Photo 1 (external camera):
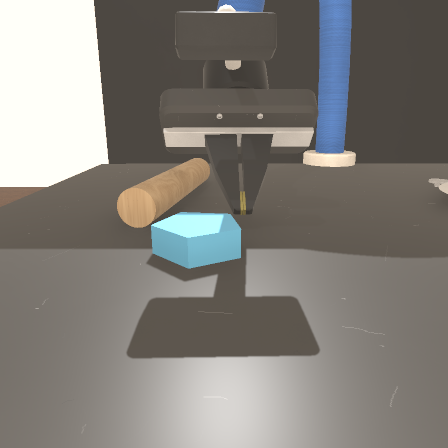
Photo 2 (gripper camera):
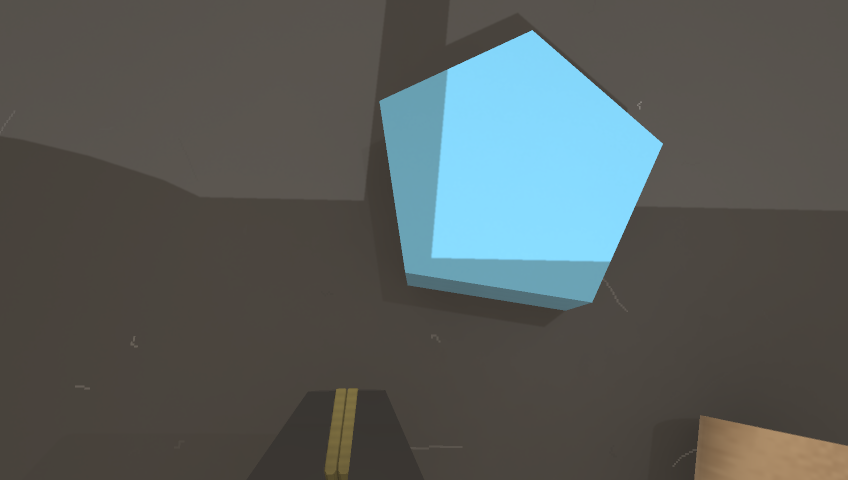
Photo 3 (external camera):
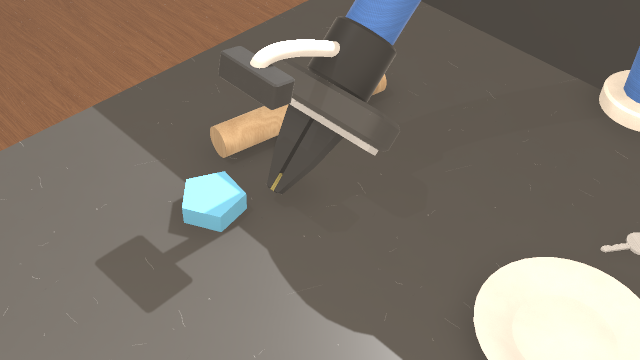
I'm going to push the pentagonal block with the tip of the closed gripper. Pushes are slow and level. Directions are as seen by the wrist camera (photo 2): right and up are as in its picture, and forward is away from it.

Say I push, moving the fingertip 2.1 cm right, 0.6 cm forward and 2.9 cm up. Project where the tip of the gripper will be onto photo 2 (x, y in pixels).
[454, 250]

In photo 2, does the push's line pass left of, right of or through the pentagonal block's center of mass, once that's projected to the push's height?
Through it

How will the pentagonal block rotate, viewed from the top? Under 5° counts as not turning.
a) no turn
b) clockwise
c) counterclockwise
a
